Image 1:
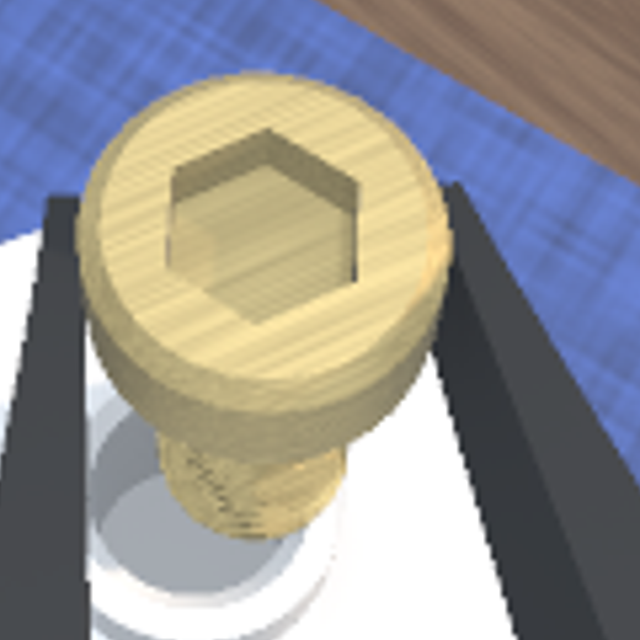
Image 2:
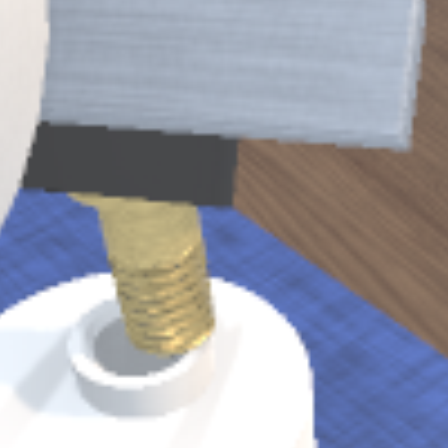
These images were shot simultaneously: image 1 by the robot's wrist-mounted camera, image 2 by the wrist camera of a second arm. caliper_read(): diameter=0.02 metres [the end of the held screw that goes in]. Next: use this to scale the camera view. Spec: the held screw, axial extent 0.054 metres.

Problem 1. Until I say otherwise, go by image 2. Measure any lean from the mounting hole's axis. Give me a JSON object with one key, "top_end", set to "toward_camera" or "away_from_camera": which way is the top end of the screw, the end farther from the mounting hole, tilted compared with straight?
{"top_end": "away_from_camera"}

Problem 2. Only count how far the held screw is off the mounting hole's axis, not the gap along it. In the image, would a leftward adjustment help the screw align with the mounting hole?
Yes

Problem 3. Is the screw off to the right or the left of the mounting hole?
It's off to the right.

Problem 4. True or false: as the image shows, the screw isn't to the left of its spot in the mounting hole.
True
